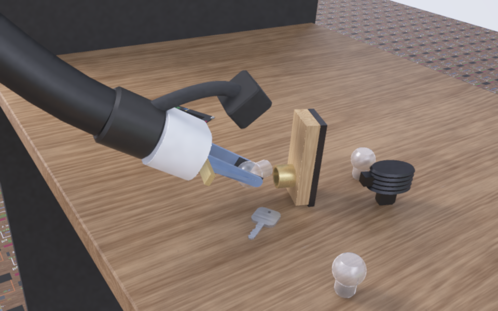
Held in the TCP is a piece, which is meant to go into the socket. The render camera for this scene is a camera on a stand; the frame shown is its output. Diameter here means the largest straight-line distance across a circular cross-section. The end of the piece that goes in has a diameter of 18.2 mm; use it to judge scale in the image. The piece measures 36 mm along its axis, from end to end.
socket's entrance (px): (276, 176)

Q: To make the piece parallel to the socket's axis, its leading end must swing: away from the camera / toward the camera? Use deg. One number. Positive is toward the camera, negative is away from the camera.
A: +16.0
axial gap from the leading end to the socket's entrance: 5.7 mm
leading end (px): (268, 167)
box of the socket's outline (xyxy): [273, 167, 278, 185]
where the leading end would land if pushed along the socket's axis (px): (273, 166)
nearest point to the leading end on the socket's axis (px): (270, 177)
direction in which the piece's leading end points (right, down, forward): [0.82, -0.30, 0.49]

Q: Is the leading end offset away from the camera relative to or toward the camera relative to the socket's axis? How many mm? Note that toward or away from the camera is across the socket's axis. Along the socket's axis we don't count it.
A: Hard to tell from this view: probably between 4.0 mm toward and 12.0 mm away. I'd look again from closer, or from another side.
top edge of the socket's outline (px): (275, 167)
